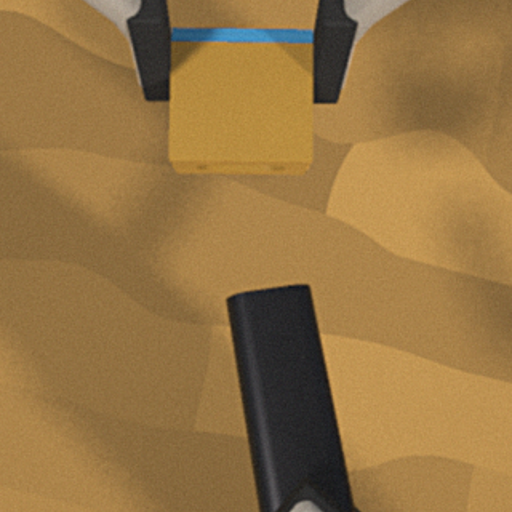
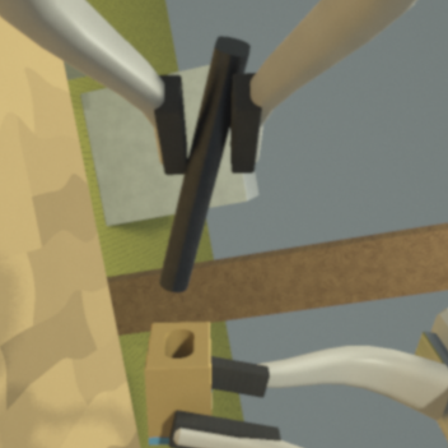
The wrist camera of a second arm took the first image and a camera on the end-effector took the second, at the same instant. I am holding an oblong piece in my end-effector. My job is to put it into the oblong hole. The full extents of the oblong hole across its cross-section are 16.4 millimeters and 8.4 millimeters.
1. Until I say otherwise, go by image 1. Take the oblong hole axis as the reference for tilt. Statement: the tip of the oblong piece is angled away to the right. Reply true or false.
false
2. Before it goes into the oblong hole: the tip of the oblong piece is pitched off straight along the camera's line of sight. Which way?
Away from the lens
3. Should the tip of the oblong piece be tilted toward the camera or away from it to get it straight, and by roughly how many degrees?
Toward the camera, 15°
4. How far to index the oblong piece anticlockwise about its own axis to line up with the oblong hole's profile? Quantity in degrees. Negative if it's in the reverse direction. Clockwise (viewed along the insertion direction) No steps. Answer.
4
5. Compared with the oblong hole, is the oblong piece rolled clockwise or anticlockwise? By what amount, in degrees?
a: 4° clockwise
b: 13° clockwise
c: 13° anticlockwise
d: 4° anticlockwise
a
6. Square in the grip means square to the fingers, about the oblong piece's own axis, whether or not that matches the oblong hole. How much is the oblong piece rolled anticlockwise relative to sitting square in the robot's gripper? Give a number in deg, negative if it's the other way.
-6
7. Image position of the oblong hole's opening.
x=240, y=168
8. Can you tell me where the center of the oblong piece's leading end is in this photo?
x=268, y=293
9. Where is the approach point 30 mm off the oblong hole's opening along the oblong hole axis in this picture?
x=238, y=333
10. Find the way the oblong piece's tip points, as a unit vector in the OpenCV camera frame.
[-0.16, -0.90, 0.39]
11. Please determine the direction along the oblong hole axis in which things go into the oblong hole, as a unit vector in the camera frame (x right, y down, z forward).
[0.01, -0.99, 0.16]
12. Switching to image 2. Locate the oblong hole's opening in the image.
x=179, y=343
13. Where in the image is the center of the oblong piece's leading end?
x=175, y=275
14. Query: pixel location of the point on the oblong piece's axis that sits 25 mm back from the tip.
x=196, y=190
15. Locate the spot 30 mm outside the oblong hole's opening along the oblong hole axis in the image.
x=174, y=242
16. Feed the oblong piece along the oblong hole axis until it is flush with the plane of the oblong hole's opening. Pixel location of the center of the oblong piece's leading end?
x=178, y=353
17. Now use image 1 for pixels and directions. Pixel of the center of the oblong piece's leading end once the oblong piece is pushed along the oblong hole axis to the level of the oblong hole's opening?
x=269, y=168
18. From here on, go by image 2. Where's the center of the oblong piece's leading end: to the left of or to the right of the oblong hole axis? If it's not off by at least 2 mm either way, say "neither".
neither
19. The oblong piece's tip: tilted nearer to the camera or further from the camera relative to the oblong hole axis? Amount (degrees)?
11° further
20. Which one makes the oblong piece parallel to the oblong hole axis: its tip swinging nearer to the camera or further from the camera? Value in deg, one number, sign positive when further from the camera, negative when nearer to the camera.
-11
